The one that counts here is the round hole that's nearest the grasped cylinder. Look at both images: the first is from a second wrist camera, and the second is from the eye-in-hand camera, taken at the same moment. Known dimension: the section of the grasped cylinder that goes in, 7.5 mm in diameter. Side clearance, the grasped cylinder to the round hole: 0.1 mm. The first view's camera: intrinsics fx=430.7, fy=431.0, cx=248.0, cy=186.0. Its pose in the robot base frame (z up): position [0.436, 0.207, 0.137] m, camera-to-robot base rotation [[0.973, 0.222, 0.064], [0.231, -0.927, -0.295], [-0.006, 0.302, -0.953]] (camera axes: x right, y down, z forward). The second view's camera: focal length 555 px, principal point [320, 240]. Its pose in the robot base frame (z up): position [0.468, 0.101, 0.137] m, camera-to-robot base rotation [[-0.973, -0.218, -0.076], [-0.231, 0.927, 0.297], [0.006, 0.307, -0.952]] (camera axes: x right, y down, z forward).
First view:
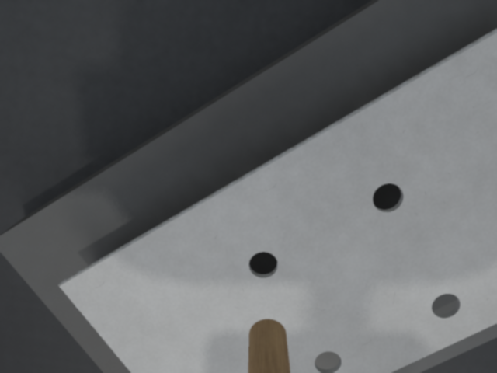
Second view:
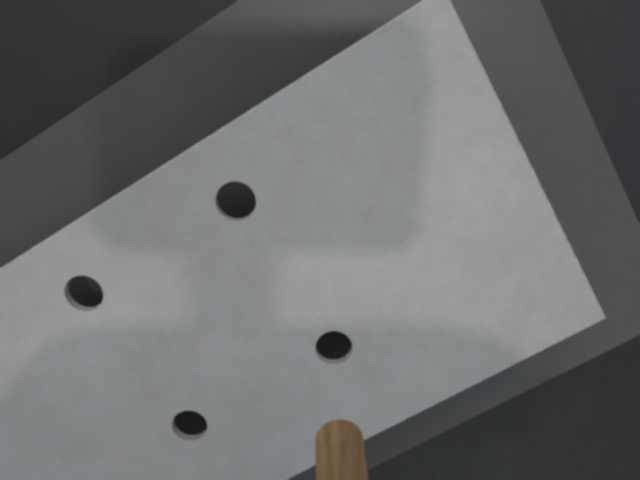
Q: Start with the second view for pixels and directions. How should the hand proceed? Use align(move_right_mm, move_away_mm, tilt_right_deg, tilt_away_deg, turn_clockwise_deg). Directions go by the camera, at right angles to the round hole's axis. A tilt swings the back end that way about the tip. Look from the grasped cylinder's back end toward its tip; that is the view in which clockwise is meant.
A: align(0.0, 0.1, -1, 0, 0)
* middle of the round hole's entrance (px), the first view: [263, 265]
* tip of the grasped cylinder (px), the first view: [267, 335]
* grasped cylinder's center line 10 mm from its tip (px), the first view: [269, 370]
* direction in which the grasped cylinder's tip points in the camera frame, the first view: [0.02, -0.30, 0.95]
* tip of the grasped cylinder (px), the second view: [339, 439]
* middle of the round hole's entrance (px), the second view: [333, 347]
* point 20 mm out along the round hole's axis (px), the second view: [337, 405]
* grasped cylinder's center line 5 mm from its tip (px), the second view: [340, 462]
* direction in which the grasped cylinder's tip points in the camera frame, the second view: [-0.02, -0.31, 0.95]
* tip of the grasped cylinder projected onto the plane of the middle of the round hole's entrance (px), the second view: [333, 347]
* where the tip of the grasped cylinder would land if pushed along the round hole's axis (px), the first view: [263, 265]
